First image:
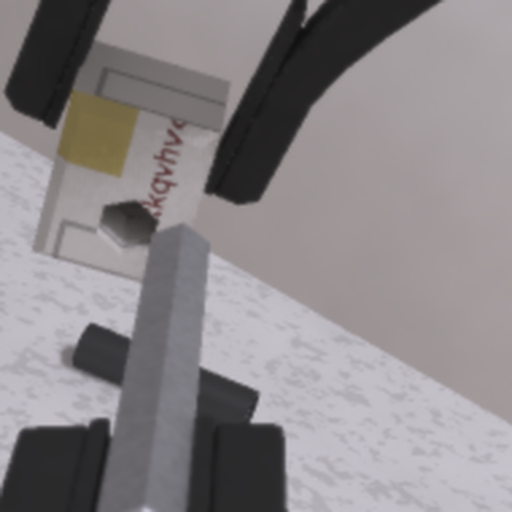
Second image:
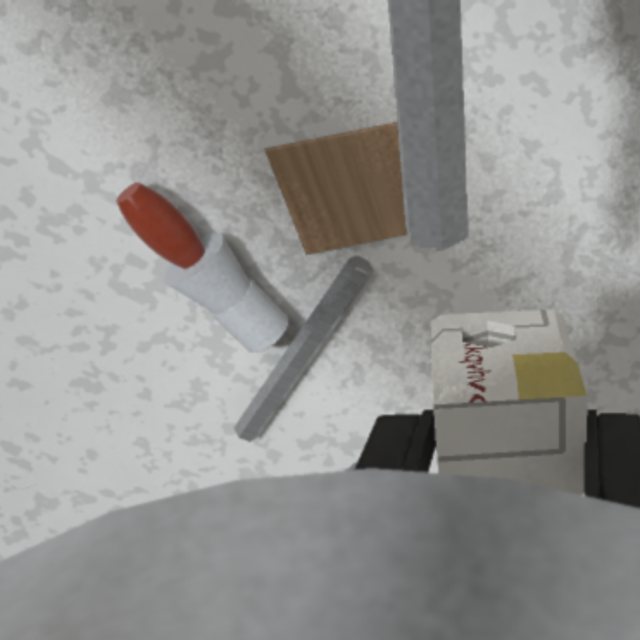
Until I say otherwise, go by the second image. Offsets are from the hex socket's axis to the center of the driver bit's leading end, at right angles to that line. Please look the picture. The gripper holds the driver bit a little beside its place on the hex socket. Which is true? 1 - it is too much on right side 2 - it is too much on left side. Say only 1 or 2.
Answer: 2
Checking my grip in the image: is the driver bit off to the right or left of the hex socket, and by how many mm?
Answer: Left, 5.7 mm
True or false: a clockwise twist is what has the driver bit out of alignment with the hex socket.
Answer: False
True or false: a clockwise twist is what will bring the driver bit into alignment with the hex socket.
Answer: True
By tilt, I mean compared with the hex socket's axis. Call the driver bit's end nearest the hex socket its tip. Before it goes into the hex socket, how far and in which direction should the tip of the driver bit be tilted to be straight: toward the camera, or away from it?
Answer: 13° toward the camera
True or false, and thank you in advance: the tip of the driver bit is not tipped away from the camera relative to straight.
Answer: False
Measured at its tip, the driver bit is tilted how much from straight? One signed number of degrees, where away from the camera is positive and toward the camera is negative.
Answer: +13°
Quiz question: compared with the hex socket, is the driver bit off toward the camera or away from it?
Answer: Toward it
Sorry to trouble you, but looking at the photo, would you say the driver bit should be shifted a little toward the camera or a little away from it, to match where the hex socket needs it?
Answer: away
